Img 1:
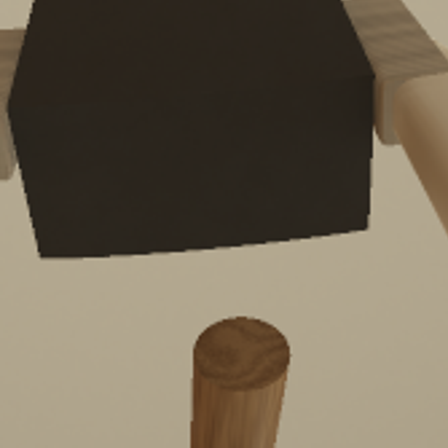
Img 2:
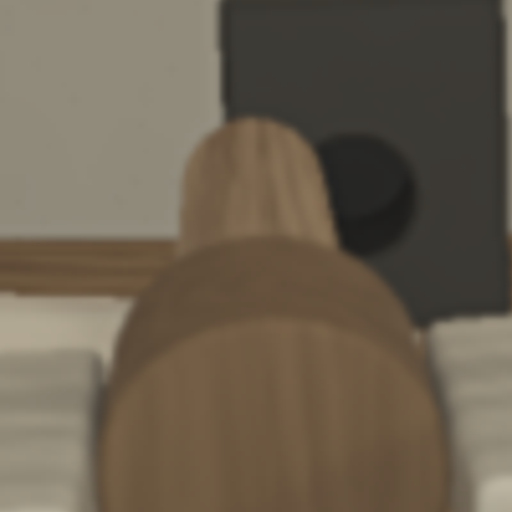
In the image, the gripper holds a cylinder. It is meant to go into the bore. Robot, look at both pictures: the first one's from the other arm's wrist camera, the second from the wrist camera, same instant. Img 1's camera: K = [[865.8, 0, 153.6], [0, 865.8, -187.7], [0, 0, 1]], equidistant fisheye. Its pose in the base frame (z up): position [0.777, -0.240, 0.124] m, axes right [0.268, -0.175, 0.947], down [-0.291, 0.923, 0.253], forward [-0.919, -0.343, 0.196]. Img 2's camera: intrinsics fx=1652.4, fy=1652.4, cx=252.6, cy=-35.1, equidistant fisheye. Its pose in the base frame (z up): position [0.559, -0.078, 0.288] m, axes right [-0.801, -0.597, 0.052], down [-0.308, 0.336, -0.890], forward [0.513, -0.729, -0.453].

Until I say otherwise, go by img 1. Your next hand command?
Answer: Swing the cylinder's back end 4 deg right and 4 deg to the near side, pivoting on its tip. Shift the cylinder 8.4 mm left and 11.0 mm to the far side. Then push it straight in.
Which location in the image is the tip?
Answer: (241,353)
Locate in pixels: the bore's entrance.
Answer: (173,184)
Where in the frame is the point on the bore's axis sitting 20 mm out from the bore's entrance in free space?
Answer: (183,274)
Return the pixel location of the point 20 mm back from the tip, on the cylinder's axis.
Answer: (235,413)
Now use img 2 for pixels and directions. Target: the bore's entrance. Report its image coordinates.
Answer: (352,199)
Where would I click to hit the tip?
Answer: (252,186)
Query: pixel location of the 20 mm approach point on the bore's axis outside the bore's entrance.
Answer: (353,236)
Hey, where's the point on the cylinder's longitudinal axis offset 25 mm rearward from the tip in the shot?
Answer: (257,258)
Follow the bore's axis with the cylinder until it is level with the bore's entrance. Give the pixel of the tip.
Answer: (265,139)
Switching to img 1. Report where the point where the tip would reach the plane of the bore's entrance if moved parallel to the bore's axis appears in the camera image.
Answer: (234,227)
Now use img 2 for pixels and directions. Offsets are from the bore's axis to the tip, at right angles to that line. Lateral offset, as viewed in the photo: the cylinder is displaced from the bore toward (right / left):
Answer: Left
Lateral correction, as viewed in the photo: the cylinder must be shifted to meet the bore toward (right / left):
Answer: Right
